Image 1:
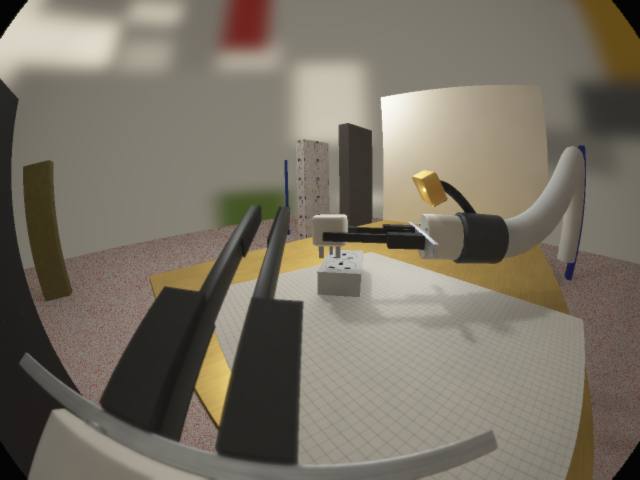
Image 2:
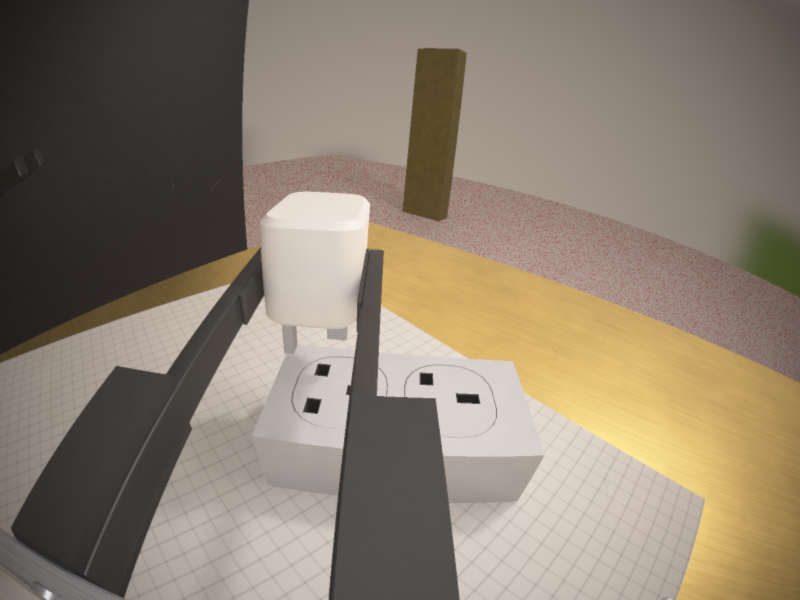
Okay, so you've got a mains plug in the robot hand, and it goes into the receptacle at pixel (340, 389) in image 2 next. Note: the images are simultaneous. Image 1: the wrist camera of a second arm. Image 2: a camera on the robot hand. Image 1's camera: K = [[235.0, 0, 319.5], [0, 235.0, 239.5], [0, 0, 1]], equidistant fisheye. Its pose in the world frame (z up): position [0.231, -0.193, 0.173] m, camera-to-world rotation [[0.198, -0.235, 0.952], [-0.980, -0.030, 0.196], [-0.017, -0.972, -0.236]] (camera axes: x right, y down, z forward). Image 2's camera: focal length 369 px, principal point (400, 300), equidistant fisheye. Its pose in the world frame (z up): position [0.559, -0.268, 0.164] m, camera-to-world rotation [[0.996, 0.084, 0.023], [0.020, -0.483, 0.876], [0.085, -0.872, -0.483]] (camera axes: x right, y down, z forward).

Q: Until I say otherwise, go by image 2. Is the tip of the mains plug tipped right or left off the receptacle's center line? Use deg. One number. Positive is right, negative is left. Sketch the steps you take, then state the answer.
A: Tip at (319, 336)
50 mm back along its center line: (319, 216)
If it were straight, that would be at (317, 217)
The difference has a component of 2.1 px right
At about 2.84 px/mm, that's 2.1 / 2.84 = 0.7 mm
Its upper end leans asin(0.7 / 50) = 1° that way, so its tip points left
Answer: -1
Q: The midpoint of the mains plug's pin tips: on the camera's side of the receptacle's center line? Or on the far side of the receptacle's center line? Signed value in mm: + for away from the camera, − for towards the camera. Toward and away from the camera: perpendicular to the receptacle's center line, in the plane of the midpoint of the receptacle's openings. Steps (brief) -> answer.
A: Image 2: tip at (319, 336), receptacle at (340, 389)
Image 1: tip at (330, 256), receptacle at (340, 265)
Let g be the gap along the axis, d the offset away from image 2's camera, and s the offset to the right in image 2
s ≈ -8.0 mm
In image 2 it looks 21.7 mm out along the axis: 0.73 g + 0.68 d + 0.02 s = 21.7
In image 1 it looks -13.3 mm across the axis (right is positive): -1.0 d - 0.08 s = -13.3
Solving: g = 17.0 mm, d = 13.9 mm
Answer: 13.9
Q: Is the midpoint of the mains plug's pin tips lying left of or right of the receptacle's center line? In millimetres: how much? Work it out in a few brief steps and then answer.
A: Tip at (319, 336), receptacle at (340, 389)
Gap along the axis ≈ 16.9 mm
Pushed straight in, it lands at (320, 367)
Its miss has a component of 18.8 px left
Scale that way ≈ 2.36 px/mm
Offset = 18.8 / 2.36 = 8.0 mm
Answer: Left, 8.0 mm
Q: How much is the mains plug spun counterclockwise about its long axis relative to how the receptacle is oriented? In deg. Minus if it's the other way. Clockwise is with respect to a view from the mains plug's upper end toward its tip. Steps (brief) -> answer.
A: Across its tip, its midline runs from (292, 333) to (347, 338)
Matched to the receptacle, that would run from (292, 333) to (347, 339)
So it's rolled about 2° counterclockwise
Answer: 2
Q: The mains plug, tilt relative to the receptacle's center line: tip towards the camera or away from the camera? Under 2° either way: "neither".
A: neither
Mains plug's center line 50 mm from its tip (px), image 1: (329, 219)
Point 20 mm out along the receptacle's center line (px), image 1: (340, 251)
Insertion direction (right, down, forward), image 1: [0.02, 0.97, 0.24]
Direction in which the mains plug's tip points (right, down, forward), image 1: [0.03, 0.97, 0.22]
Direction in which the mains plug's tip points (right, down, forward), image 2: [-0.10, 0.88, 0.47]
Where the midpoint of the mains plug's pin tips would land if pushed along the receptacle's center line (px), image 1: (330, 267)
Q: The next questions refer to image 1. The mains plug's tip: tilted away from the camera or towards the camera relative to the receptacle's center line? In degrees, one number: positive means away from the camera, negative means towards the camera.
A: -1
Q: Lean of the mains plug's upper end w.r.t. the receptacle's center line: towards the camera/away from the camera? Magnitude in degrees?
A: Away, 1°
